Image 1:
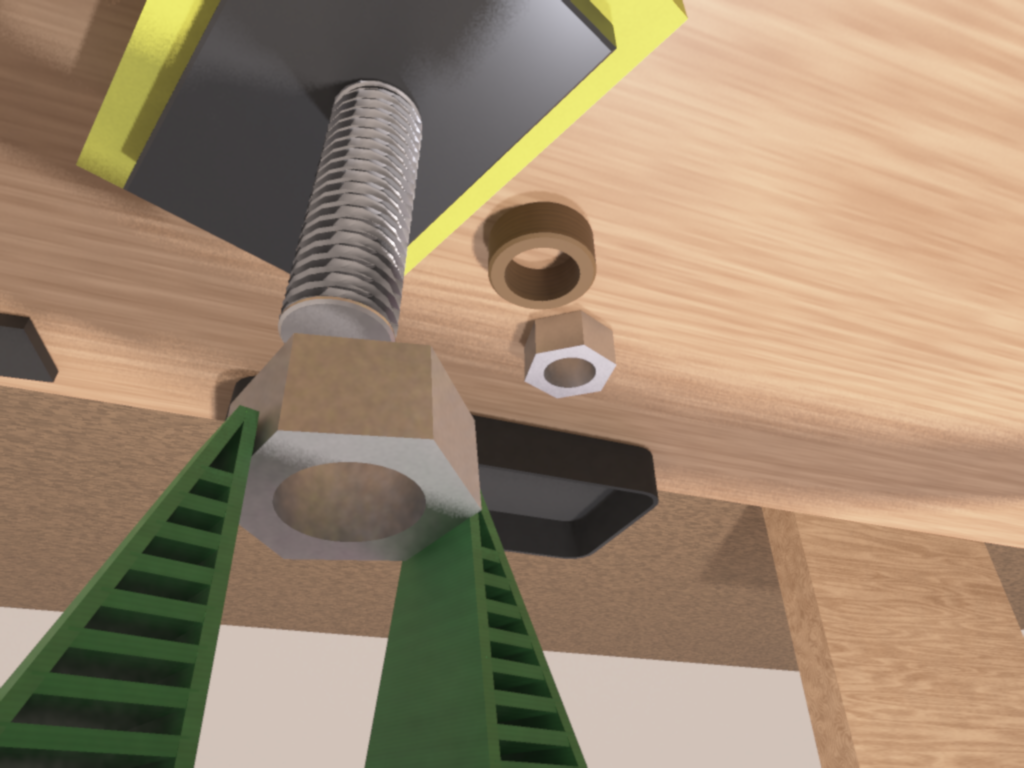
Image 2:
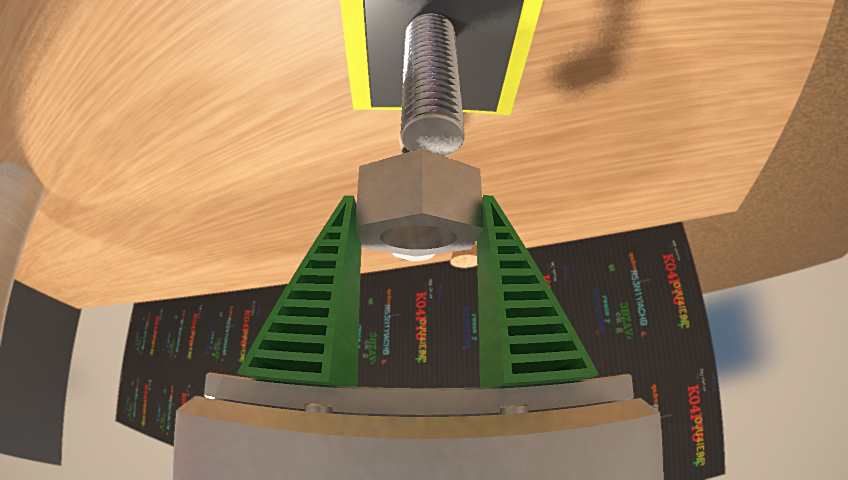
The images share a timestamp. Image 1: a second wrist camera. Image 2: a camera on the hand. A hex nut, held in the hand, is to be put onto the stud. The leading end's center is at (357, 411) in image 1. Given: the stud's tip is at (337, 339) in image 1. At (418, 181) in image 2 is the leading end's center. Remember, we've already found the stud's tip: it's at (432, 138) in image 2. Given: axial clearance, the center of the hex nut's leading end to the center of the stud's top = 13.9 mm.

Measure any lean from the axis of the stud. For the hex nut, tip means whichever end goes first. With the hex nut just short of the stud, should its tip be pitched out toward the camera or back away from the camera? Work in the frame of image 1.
Out toward the camera

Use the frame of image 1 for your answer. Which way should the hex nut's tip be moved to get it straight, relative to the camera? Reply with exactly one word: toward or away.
toward

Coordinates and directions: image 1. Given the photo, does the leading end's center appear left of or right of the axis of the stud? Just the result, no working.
Right

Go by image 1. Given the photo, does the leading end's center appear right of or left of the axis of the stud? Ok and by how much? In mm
5 mm right

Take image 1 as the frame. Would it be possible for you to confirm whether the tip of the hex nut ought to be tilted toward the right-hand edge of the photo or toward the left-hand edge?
It ought to be tilted toward the right-hand edge.

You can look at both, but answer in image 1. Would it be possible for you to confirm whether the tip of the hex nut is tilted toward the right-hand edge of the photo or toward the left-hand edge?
It is tilted toward the left-hand edge.
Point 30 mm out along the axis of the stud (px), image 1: (305, 506)
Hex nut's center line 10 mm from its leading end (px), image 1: (353, 463)
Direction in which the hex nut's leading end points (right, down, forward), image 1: [-0.10, -0.75, 0.66]
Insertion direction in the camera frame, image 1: [0.00, -0.83, 0.56]
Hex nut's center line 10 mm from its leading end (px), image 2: (418, 214)
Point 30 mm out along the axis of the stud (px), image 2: (434, 225)
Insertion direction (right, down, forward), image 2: [0.00, -0.89, 0.45]
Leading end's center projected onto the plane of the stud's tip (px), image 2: (418, 145)
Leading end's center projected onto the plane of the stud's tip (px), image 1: (368, 341)

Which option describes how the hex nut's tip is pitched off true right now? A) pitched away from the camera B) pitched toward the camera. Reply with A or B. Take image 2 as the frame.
B

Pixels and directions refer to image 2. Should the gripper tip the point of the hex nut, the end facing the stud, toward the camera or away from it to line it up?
Away from it
